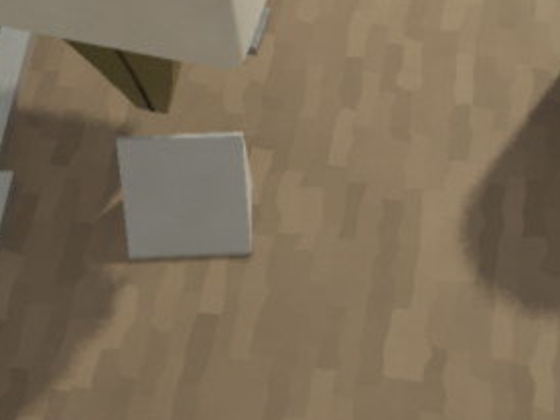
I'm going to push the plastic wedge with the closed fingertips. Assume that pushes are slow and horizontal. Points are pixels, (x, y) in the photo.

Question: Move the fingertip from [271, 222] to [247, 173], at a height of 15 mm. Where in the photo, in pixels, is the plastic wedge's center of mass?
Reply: [188, 193]

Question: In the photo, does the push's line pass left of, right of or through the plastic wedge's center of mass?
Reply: Right of it

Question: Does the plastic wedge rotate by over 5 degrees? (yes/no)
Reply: yes
